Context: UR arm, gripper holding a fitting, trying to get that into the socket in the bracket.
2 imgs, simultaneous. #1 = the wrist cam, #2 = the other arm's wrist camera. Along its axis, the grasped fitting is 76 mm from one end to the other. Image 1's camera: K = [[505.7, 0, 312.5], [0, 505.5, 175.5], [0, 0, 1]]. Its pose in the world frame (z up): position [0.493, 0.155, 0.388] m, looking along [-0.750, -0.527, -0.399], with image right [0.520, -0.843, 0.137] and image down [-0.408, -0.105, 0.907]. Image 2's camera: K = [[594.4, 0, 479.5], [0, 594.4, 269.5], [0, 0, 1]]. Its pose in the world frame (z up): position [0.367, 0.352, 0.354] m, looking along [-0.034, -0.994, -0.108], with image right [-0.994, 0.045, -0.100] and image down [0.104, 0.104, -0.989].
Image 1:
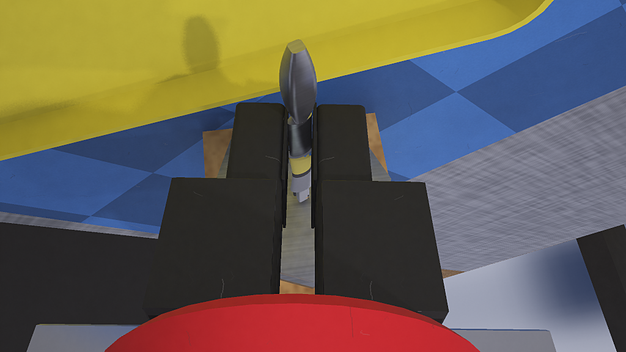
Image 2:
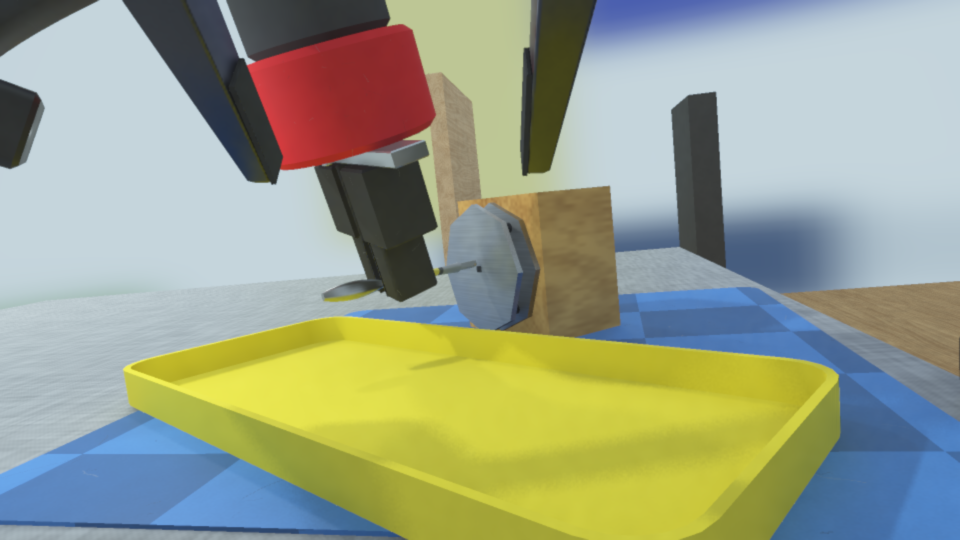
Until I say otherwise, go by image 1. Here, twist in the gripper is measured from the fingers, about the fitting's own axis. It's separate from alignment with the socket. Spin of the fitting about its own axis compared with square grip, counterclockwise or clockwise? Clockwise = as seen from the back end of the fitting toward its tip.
counterclockwise
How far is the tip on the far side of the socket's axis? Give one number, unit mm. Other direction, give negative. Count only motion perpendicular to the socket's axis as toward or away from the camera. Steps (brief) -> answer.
Image 1: tip at (302, 197), socket at (299, 191)
Image 2: tip at (474, 263), socket at (479, 269)
Let g be the gap along the axis, d the offset away from image 1's camera, and s the offset to the right in image 1
s ≈ 1.1 mm
In image 1 it looks -2.0 mm out along the axis: 0.38 g + 0.93 d - 0.01 s = -2.0
In image 2 it looks 1.7 mm out along the axis: 0.85 g + 0.13 d + 0.52 s = 1.7
Solving: g = 1.8 mm, d = -2.9 mm
Final answer: -2.9
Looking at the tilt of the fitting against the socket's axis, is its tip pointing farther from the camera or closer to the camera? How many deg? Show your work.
If it were straight, the fitting would be seen about 21° from end-on
It's seen about 24° from end-on
Its back end leans 24 - 21 = 3° farther from the camera, so its tip points closer to the camera
Final answer: closer, 3 degrees
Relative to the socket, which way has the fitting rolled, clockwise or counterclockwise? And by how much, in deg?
counterclockwise, 21 degrees
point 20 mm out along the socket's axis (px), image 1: (299, 166)
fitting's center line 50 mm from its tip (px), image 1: (299, 116)
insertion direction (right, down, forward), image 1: [-0.02, 0.40, 0.91]
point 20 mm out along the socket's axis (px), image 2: (443, 275)
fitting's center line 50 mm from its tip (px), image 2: (380, 284)
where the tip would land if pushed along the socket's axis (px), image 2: (477, 263)
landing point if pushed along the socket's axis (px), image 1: (302, 199)
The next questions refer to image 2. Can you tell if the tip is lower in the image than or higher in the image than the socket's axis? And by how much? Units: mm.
higher, 3.0 mm
